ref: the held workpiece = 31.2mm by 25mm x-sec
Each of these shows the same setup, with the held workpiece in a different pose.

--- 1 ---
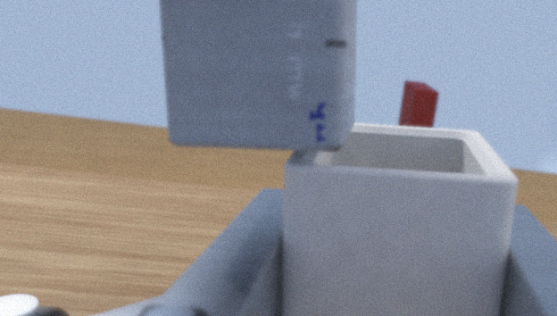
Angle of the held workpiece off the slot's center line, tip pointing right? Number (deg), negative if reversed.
1.6
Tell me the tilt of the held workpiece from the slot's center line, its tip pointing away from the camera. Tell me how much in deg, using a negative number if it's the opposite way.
-2.7
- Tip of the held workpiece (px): [274, 134]
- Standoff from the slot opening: 1.2 mm

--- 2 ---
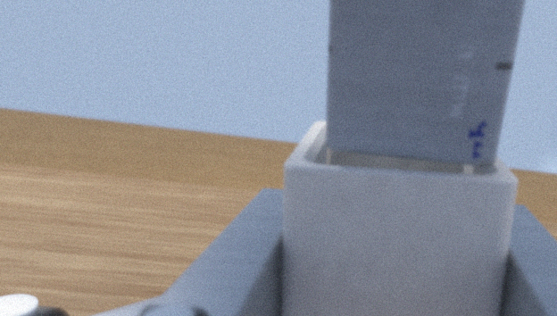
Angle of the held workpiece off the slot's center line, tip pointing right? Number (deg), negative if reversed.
-1.2
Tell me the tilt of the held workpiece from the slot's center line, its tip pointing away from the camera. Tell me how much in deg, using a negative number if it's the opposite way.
10.4
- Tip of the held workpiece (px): [413, 124]
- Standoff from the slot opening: 4.1 mm

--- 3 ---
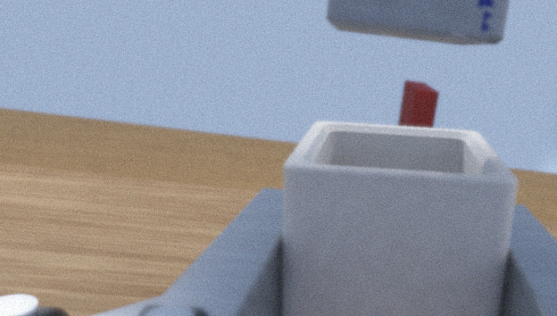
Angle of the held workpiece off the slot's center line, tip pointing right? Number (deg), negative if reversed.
-2.8
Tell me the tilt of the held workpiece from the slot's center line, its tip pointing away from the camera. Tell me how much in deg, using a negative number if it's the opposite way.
-2.6
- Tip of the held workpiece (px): [406, 36]
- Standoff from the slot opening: 18.0 mm
